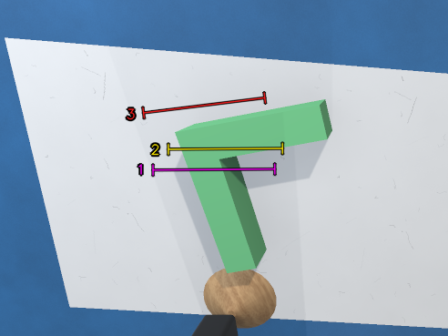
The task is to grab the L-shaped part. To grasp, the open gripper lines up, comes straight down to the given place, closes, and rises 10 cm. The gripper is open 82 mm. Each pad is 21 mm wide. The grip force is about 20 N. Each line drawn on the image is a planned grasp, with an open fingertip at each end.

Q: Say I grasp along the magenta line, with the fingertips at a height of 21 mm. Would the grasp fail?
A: No
